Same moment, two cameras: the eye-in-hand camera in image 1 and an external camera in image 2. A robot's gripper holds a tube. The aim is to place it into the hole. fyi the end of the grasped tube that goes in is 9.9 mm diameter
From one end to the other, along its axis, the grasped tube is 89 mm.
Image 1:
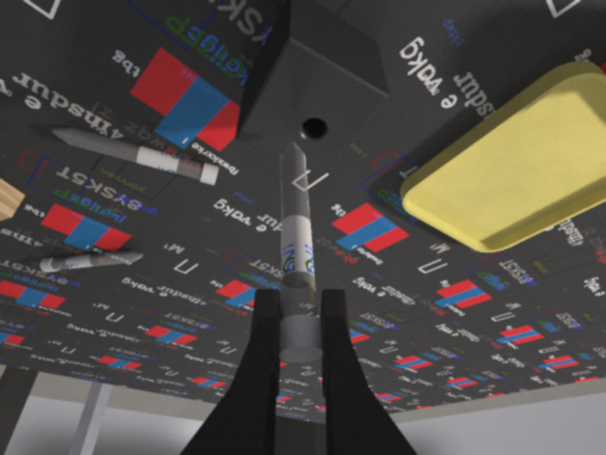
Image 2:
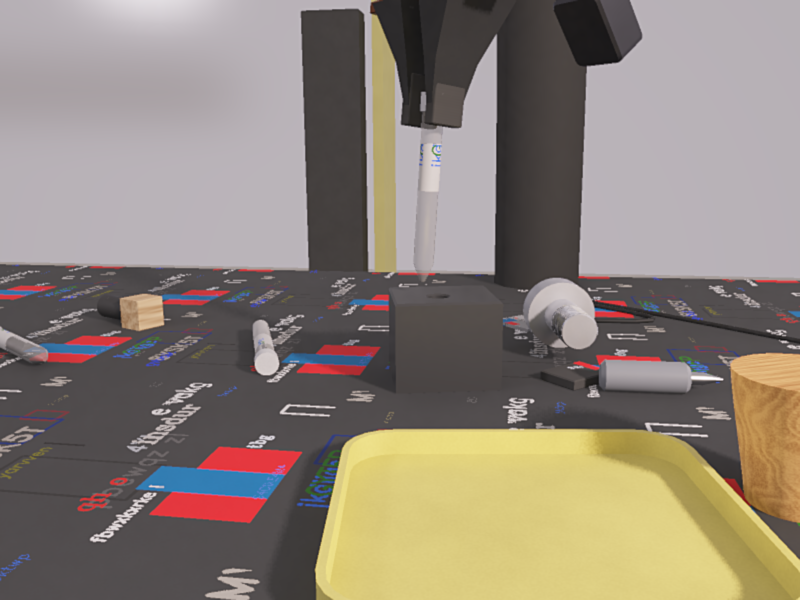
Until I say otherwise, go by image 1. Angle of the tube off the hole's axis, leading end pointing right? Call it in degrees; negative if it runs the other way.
-3

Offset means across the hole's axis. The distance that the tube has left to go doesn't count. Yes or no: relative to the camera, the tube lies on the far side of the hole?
Yes

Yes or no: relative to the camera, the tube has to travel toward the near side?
Yes

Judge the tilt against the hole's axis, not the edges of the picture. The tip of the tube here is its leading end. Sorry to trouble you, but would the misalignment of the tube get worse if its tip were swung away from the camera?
Yes
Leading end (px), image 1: [292, 144]
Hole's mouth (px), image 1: [313, 129]
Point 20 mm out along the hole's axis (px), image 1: [314, 162]
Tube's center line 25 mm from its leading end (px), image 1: [294, 185]
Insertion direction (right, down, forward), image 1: [0.00, -0.80, 0.60]
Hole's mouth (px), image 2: [437, 296]
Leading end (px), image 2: [422, 281]
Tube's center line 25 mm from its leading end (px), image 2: [425, 230]
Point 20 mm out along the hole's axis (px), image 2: [437, 255]
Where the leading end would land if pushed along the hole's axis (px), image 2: [422, 293]
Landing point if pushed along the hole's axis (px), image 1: [292, 134]

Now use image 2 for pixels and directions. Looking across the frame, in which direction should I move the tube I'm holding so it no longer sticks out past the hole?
To the right.
